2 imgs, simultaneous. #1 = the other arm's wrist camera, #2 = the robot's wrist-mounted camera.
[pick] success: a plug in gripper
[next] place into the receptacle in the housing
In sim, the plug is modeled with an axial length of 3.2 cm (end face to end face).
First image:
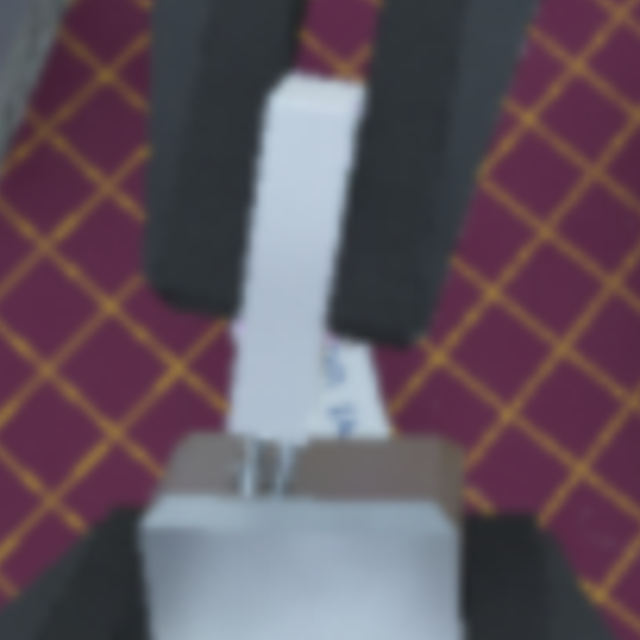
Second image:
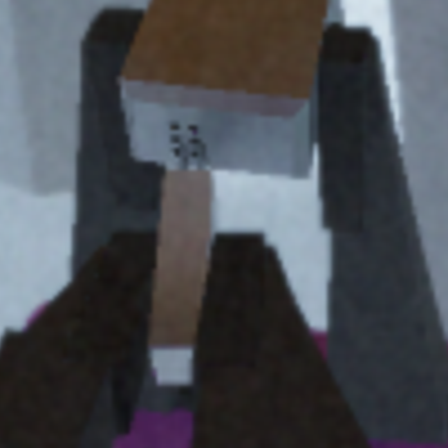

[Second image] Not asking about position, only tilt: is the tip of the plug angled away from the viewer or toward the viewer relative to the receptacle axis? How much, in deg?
Away, 3°

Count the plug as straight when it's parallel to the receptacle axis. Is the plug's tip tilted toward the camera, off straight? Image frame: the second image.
No.

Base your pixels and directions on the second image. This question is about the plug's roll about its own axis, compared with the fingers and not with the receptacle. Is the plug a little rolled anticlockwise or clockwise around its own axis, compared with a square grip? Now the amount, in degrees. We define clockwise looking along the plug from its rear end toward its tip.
Hard to tell from this view: somewhere between 8° clockwise and 26° anticlockwise. A closer look or another angle would help.

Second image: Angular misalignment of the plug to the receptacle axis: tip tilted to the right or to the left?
Left

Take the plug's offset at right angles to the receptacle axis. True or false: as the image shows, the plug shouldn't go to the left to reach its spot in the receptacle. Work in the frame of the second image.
False

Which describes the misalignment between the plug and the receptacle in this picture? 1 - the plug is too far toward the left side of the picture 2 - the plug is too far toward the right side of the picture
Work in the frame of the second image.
2

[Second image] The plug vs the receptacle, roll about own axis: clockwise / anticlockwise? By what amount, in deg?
Can't tell exactly from this view: somewhere between 22° clockwise and 12° anticlockwise. I'd look again from closer, or from another side.

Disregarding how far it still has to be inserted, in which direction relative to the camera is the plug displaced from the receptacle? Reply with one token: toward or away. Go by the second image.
away

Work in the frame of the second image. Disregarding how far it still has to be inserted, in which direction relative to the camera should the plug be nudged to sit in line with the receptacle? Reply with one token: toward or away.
toward
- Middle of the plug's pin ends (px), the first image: [268, 479]
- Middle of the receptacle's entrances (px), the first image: [260, 468]
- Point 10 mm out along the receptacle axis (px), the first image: [253, 356]
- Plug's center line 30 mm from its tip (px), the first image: [315, 119]
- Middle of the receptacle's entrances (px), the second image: [185, 140]
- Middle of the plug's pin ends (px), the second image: [194, 158]
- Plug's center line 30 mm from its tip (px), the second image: [180, 351]
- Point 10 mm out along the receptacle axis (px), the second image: [167, 198]
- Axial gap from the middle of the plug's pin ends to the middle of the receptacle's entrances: 0.5 mm
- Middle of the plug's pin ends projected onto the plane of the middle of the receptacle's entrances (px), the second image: [195, 155]
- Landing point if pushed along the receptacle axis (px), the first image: [268, 485]
